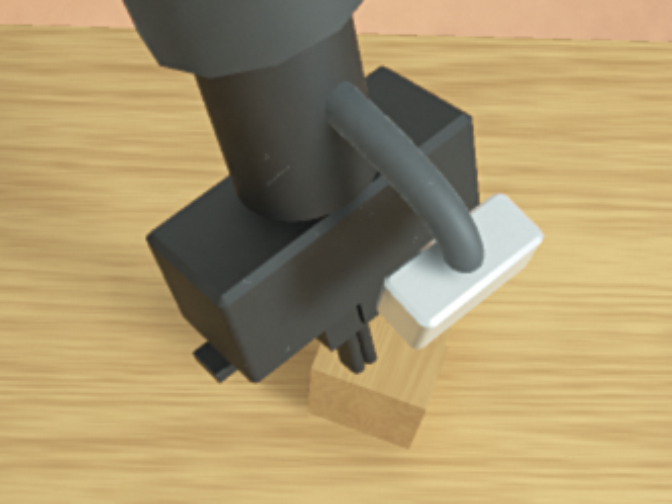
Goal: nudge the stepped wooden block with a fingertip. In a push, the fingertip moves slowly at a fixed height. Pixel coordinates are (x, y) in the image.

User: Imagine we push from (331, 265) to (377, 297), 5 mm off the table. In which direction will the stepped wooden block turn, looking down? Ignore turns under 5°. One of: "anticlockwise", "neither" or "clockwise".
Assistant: clockwise
